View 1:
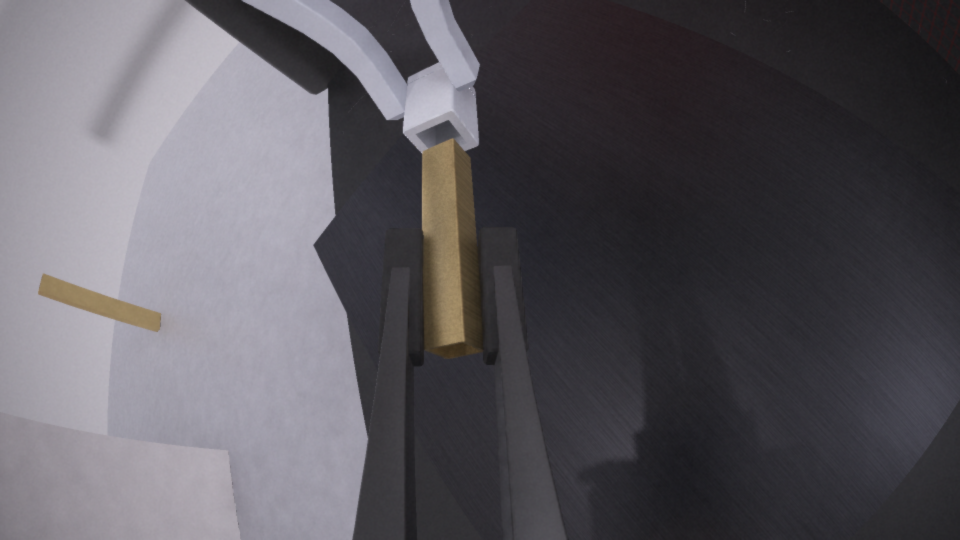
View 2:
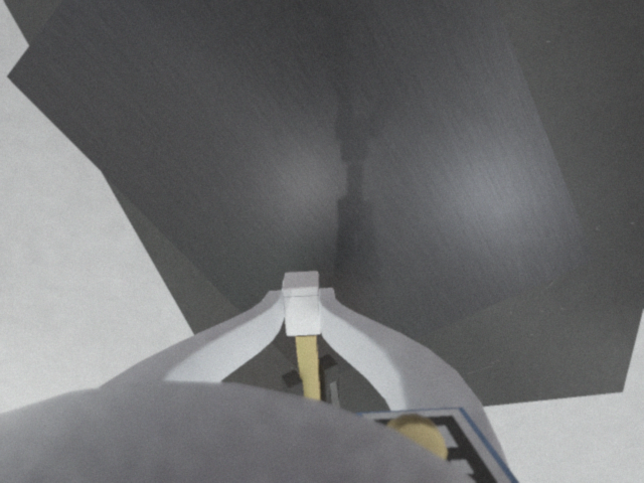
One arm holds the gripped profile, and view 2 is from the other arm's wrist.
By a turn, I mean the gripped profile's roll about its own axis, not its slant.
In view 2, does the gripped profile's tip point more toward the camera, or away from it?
toward
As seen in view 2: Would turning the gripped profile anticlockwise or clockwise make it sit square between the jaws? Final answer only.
anticlockwise
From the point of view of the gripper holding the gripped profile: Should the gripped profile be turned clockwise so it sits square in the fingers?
yes
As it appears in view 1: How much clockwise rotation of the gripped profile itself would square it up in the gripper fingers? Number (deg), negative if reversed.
30
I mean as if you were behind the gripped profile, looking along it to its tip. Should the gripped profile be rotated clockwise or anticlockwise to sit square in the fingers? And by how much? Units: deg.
clockwise, 30°
